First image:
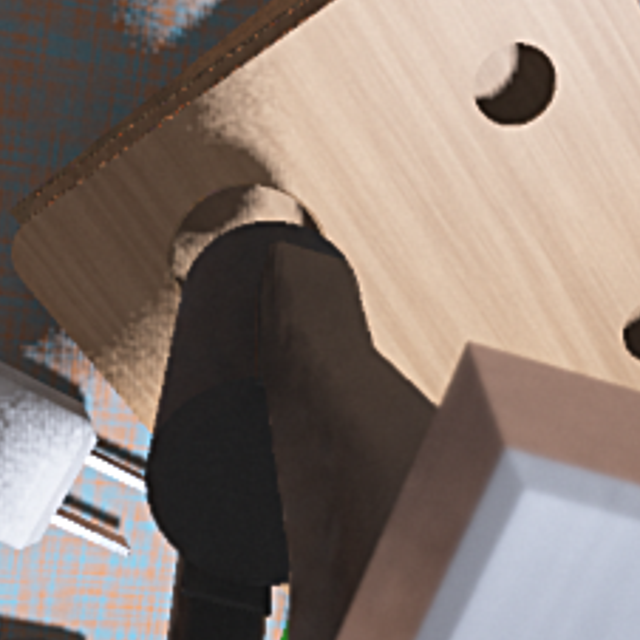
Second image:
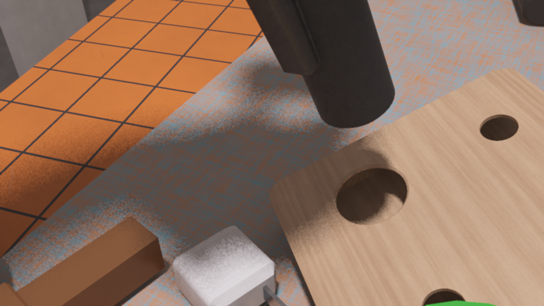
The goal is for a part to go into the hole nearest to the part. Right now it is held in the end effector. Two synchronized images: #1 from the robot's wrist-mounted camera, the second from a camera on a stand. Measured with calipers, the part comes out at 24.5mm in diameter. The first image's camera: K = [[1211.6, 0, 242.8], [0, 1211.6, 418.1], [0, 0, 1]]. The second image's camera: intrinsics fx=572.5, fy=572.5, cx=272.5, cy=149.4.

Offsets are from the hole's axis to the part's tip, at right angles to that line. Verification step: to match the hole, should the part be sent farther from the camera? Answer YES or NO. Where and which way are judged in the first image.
YES
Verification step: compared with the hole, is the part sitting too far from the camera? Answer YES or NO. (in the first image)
NO
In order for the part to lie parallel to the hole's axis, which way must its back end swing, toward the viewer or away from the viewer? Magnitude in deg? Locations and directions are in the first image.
1 degree away
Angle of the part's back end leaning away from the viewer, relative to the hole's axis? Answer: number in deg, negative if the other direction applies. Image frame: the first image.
-1
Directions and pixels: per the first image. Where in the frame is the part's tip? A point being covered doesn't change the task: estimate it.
(270, 301)
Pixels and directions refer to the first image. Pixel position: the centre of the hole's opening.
(248, 261)
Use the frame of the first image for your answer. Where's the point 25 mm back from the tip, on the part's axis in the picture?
(268, 381)
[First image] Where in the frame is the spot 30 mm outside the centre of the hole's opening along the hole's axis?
(246, 335)
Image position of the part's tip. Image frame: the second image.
(357, 104)
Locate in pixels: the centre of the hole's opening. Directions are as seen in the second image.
(370, 193)
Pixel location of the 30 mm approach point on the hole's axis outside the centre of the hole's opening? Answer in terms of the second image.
(347, 135)
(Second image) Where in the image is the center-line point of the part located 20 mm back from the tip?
(339, 55)
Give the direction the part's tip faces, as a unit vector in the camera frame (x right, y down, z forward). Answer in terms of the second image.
[0.36, 0.67, 0.65]
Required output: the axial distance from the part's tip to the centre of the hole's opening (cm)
3.56
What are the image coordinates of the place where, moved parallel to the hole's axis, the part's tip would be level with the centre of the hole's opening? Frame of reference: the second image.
(383, 176)
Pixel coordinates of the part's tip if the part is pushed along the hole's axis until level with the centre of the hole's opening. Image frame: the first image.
(270, 217)
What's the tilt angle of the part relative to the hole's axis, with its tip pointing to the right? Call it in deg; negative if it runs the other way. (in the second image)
0
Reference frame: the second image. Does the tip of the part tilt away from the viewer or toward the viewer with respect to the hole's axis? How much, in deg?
1 degree toward
